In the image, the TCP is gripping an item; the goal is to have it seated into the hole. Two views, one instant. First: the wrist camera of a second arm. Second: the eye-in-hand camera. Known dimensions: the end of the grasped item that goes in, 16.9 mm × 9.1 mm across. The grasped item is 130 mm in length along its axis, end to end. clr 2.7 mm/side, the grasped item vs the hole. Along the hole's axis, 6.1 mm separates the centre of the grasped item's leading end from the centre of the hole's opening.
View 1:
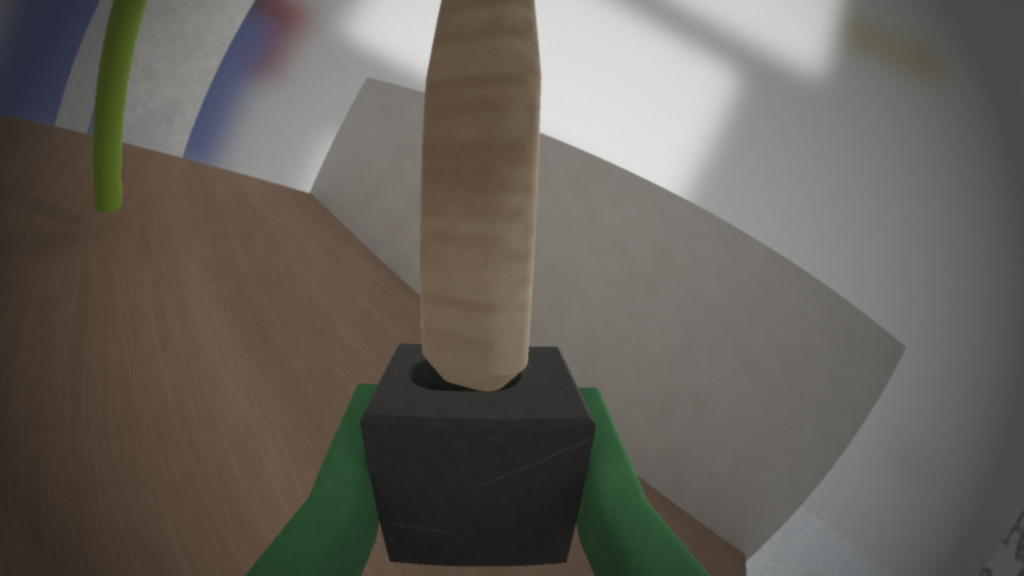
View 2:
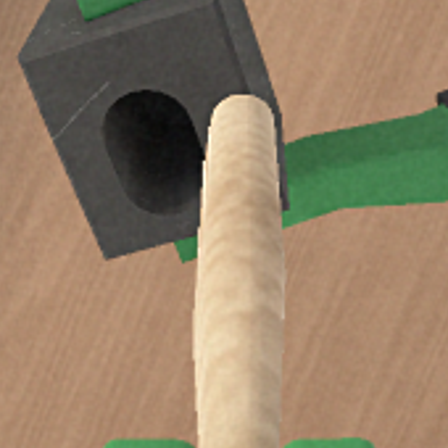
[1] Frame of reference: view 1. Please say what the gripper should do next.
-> Roll the item 27 degrees counterclockwise, as seen from its rear end. Move the item 14.3 mm to the far side. Then push it straight in.
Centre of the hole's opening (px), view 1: [464, 373]
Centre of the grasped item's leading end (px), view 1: [473, 379]
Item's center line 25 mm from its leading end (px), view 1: [476, 216]
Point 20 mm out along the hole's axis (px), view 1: [465, 273]
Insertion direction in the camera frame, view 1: [-0.04, 0.97, 0.24]
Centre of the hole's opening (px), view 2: [156, 154]
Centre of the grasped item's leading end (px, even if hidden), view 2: [238, 135]
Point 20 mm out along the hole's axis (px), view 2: [145, 217]
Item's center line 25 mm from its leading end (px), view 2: [238, 219]
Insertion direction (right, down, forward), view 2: [-0.05, -0.44, 0.89]
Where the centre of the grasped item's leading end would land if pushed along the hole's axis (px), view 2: [238, 119]
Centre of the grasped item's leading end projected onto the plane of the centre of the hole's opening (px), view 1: [472, 412]
